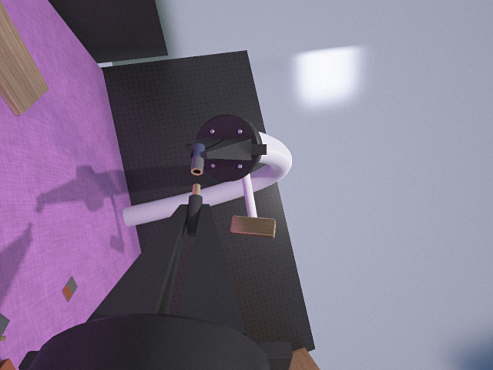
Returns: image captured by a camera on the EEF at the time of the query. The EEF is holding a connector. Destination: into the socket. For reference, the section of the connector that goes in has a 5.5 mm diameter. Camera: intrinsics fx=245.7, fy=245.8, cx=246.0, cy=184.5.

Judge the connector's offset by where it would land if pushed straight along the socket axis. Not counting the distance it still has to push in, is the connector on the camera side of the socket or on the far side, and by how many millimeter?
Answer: On the camera side, 5.7 mm.
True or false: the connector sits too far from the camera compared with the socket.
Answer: False
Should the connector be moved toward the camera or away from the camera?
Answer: away from the camera
